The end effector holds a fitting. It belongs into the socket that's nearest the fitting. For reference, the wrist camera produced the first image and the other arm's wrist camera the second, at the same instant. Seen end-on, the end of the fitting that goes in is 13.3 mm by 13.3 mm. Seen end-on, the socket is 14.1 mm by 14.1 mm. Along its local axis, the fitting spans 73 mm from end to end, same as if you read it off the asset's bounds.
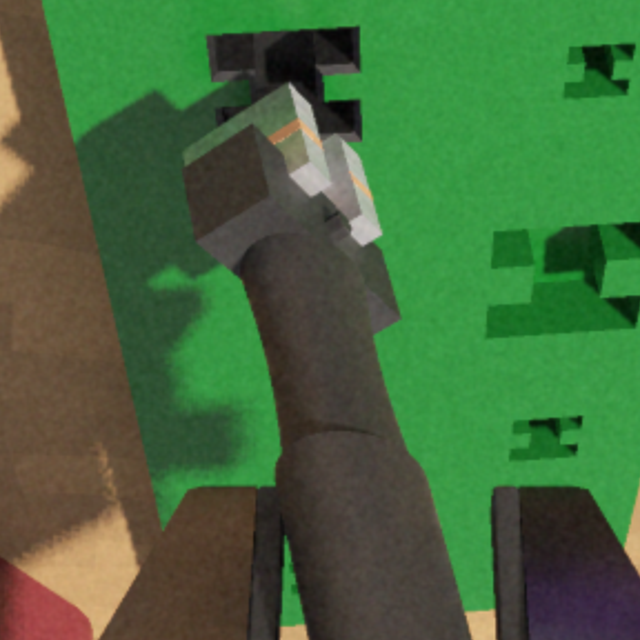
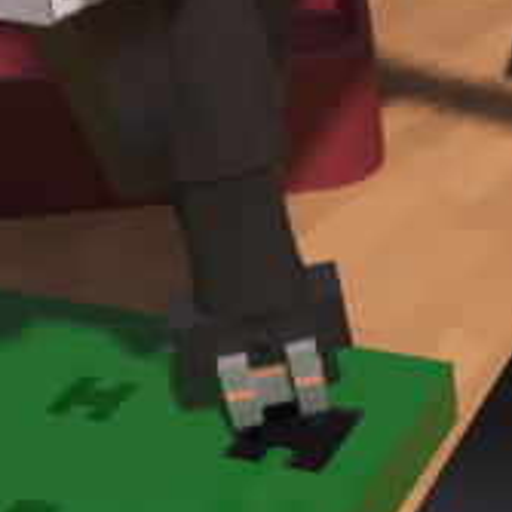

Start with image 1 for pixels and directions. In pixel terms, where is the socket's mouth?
[287, 90]
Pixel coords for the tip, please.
[271, 150]
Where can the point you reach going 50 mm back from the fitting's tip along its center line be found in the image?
[370, 552]
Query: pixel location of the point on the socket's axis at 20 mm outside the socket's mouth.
[297, 228]
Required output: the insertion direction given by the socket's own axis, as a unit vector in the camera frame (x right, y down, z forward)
[-0.09, -0.81, 0.58]
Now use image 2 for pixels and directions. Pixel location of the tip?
[278, 390]
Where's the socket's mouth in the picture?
[295, 432]
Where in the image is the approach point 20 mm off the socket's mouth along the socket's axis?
[278, 321]
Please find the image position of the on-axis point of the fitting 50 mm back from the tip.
[205, 107]
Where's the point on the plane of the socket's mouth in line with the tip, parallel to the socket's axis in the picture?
[283, 421]
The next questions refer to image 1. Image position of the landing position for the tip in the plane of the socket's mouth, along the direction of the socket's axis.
[269, 113]
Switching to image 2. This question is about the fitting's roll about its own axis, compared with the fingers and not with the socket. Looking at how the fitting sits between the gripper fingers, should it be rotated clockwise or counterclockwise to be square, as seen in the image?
Clockwise
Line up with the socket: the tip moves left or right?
right
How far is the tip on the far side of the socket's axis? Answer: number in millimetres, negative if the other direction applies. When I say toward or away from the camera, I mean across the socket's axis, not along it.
3
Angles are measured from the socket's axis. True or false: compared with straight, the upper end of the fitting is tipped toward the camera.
True
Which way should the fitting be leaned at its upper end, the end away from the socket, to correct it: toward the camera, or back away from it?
Back away from it
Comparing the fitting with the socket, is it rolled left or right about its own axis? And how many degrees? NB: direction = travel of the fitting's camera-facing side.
right, 32°
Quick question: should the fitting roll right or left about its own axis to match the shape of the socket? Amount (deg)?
left, 32°
